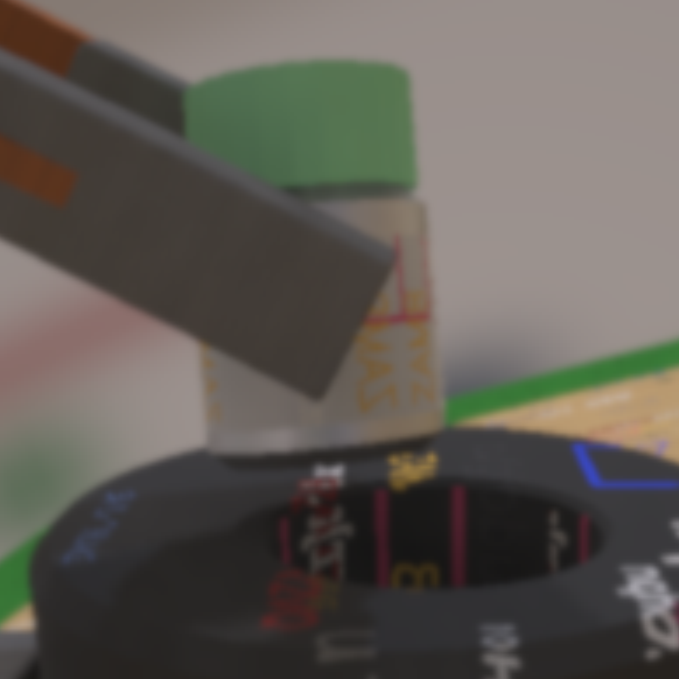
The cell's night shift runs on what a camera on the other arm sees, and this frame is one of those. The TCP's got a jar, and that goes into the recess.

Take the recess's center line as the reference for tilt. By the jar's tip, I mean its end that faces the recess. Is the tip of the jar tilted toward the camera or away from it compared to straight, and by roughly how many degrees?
Toward the camera, 10°
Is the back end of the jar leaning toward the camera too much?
No
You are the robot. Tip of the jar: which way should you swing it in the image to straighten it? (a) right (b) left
b
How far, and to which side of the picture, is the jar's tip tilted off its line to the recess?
4° to the right
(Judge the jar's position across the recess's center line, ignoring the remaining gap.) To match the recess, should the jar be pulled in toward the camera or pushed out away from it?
Pulled in
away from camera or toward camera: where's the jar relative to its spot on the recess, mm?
away from camera, 5 mm
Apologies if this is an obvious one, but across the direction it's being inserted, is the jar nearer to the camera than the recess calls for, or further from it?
further
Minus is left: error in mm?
-11 mm
